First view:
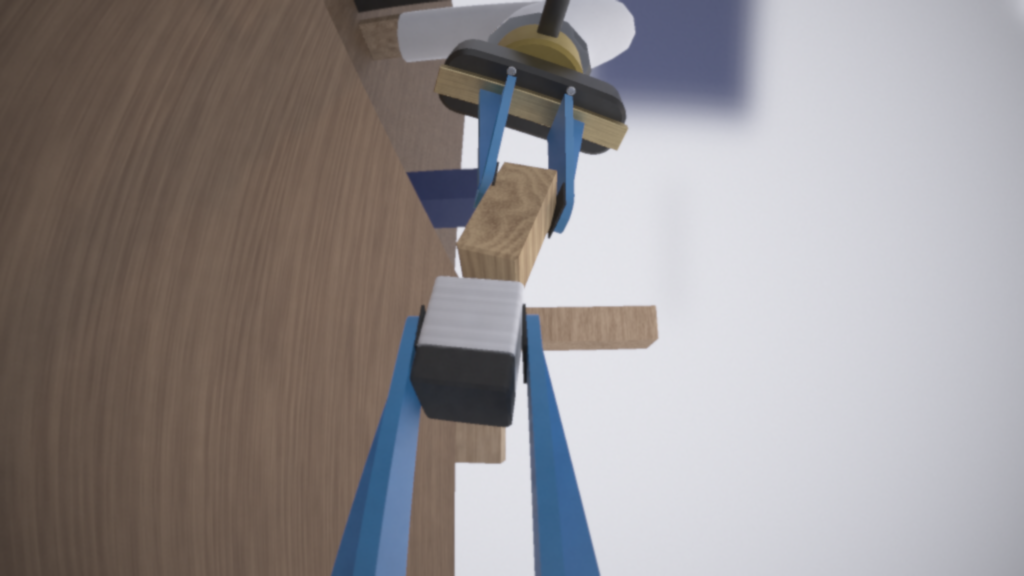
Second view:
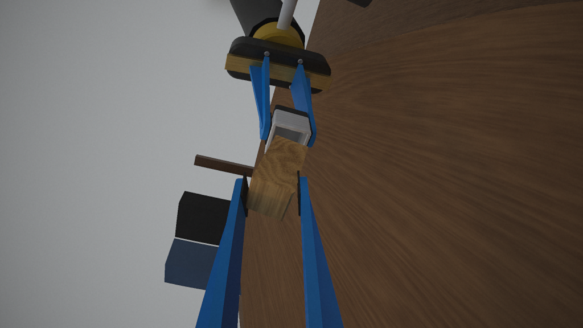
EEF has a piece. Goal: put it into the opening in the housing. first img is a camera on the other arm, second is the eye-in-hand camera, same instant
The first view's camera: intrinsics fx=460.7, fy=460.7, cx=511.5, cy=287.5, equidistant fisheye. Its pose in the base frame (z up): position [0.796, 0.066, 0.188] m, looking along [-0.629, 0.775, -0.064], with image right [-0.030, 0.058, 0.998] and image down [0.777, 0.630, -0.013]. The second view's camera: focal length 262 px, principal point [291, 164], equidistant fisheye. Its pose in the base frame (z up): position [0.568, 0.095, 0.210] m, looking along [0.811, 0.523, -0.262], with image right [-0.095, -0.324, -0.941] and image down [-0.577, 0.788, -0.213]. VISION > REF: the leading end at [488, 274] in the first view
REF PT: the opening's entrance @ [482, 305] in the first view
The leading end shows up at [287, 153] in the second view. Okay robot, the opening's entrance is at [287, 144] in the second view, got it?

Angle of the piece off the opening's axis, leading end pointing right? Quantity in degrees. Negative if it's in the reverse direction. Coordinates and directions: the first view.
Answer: -12

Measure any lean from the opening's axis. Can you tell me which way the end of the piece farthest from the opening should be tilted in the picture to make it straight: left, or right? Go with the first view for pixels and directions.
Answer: Left

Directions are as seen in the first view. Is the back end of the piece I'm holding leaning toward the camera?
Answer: Yes.

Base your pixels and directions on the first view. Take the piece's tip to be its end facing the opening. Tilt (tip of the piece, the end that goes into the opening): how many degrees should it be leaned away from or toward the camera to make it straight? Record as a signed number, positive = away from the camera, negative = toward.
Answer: -2°

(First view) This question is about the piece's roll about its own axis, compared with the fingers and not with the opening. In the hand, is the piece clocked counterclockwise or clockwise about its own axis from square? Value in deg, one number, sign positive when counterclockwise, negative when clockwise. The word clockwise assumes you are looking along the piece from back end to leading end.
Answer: -19

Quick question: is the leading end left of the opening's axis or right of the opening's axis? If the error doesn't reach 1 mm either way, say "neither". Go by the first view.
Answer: neither
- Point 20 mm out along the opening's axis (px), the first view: [491, 256]
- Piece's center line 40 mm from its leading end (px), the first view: [526, 196]
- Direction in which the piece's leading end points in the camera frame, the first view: [-0.32, 0.74, -0.59]
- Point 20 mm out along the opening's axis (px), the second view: [287, 160]
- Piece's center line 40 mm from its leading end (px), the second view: [270, 192]
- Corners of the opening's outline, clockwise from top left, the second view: [276, 126], [307, 134], [297, 160], [268, 153]
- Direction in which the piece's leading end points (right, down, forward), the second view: [0.19, -0.50, 0.85]
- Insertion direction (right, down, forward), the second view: [-0.01, -0.56, 0.83]
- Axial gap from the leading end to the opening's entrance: 12.2 mm
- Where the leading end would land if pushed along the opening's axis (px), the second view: [287, 144]
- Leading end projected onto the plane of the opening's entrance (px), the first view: [482, 305]
